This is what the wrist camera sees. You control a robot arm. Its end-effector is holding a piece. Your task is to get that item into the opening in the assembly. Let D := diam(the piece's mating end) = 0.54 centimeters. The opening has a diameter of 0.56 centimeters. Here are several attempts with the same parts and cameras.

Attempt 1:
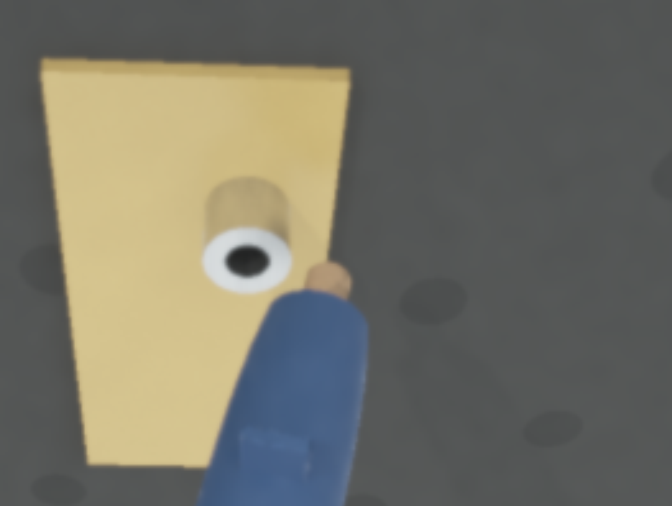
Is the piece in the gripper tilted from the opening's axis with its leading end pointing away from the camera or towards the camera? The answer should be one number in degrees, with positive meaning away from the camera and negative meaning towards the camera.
-1

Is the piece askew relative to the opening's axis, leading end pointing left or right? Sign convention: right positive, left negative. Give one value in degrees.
13

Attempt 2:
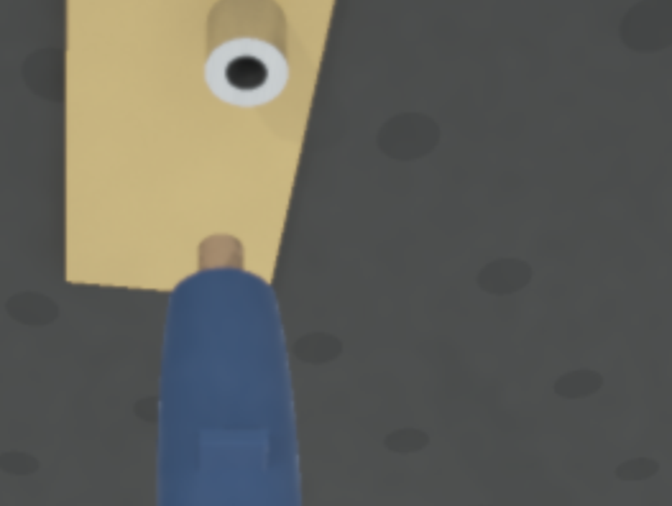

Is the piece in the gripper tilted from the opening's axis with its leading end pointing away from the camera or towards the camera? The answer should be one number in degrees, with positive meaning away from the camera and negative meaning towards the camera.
-3

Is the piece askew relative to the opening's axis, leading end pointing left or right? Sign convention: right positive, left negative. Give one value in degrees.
-2

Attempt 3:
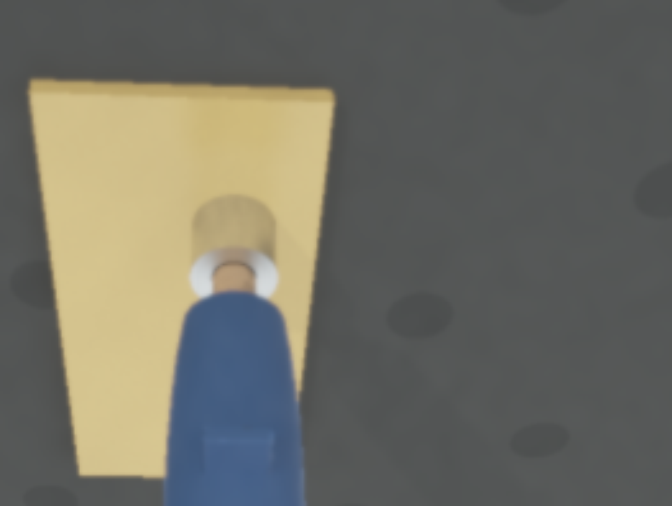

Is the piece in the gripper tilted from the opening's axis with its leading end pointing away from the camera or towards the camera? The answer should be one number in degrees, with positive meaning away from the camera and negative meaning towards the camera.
0

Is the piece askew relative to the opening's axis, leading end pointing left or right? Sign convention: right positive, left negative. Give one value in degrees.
0

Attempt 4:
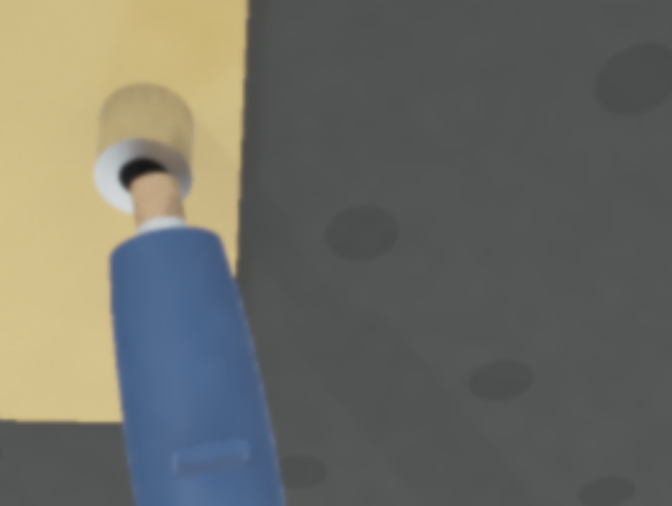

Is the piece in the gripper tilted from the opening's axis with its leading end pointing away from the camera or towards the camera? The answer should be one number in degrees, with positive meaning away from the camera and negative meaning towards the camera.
-21

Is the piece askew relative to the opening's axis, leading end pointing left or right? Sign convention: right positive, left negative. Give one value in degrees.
-12

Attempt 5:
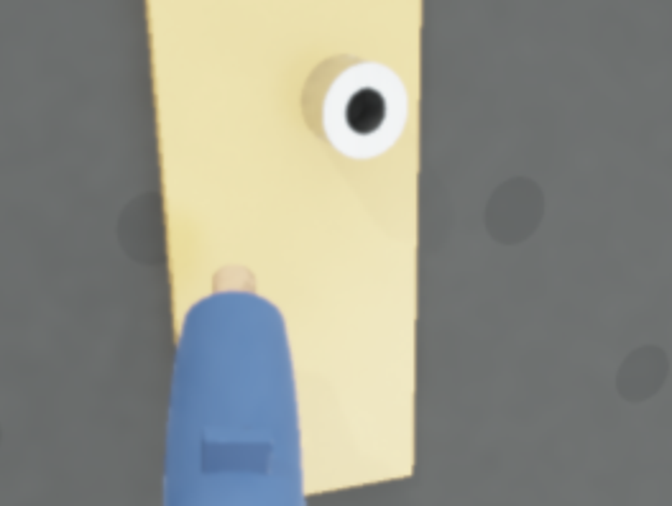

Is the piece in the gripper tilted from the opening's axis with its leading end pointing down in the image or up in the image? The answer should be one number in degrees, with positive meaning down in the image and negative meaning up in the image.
-30

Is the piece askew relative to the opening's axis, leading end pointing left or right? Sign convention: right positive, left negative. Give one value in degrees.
15
